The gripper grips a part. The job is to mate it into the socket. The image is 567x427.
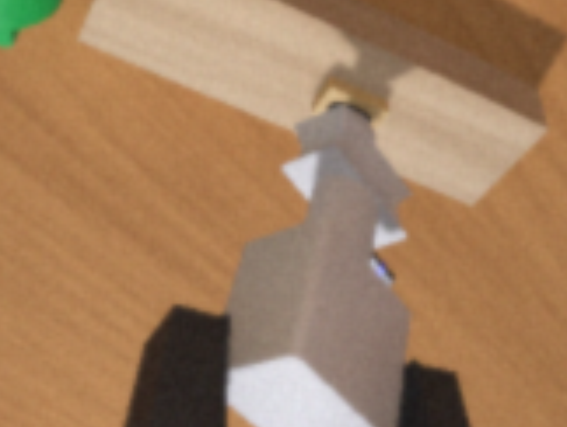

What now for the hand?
Swing the part's tail end 7.3° to the right and 3.8° further from the camera, pivoting on its tip. Roll it 27.0° anticlockwise, as seen from its tail end. Move the part 2 mm to the left and 1 mm nearer to the camera. Then slide it straight in.
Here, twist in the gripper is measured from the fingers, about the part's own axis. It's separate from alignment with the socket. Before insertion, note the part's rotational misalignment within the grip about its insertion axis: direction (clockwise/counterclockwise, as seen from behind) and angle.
Clockwise, 26.9°
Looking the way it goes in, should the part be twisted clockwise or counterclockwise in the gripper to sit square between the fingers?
It should be twisted counterclockwise in the gripper.
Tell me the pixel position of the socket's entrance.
[349, 114]
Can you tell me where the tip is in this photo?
[360, 126]
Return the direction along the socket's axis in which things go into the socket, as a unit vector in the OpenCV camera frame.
[0.06, -0.66, 0.75]
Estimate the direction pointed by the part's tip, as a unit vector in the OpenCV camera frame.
[0.19, -0.60, 0.77]
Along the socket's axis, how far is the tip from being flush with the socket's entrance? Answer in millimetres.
2 mm
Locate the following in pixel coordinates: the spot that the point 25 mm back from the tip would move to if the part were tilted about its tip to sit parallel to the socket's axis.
[361, 245]
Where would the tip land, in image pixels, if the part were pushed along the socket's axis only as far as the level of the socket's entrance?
[360, 118]
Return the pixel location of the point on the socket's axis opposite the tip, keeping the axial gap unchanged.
[349, 122]
